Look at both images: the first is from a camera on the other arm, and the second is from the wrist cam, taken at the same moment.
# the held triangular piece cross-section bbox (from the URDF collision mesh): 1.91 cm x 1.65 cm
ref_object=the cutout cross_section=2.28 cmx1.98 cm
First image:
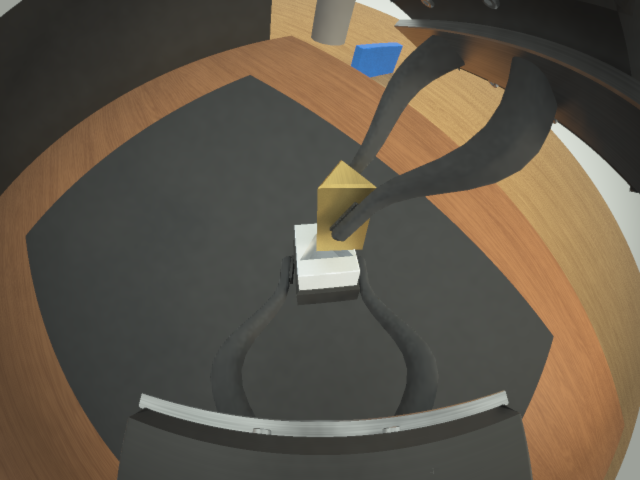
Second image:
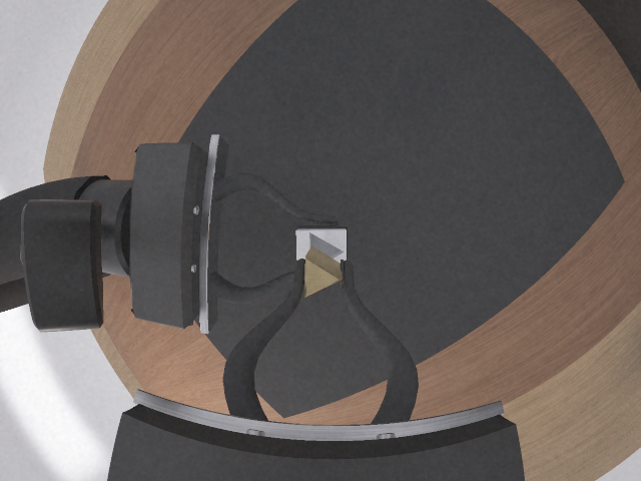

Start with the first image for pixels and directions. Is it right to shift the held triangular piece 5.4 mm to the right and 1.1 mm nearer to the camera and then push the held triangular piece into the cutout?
No. That move goes the wrong way. Turn the held triangular piece 3° anticlockwise, as seen from its rear end. Move the held triangular piece 5.4 mm to the left and 1.1 mm nearer to the camera. Then push it straight in.
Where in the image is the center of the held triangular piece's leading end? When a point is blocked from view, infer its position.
[337, 241]
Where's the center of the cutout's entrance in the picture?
[325, 246]
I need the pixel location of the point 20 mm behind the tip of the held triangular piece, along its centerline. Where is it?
[342, 206]
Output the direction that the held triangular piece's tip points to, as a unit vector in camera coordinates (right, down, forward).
[-0.02, 0.64, 0.77]
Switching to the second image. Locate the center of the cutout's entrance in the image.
[321, 252]
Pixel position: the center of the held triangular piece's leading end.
[321, 262]
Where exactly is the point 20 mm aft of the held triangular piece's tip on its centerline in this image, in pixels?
[319, 270]
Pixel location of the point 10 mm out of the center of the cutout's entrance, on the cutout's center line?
[320, 255]
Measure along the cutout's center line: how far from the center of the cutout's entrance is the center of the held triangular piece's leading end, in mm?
2.6 mm
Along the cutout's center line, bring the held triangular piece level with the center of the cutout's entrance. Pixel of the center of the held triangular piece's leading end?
[321, 261]
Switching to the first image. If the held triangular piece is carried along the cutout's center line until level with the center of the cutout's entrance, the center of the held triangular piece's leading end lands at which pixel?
[337, 245]
